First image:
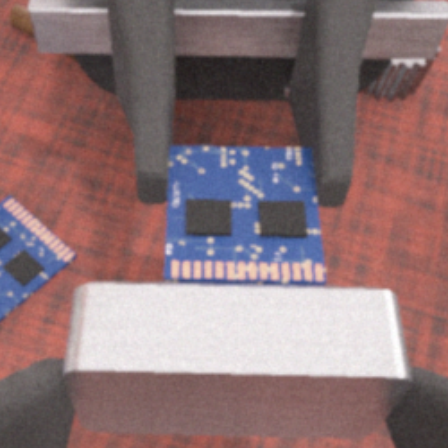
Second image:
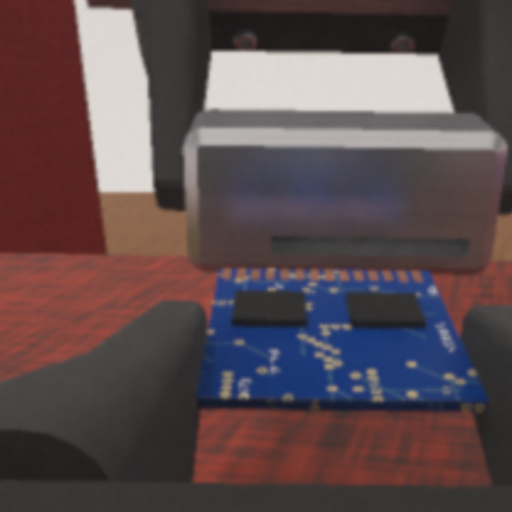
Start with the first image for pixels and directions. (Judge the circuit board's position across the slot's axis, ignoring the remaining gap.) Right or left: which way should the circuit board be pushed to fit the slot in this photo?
It should be pushed to the left.
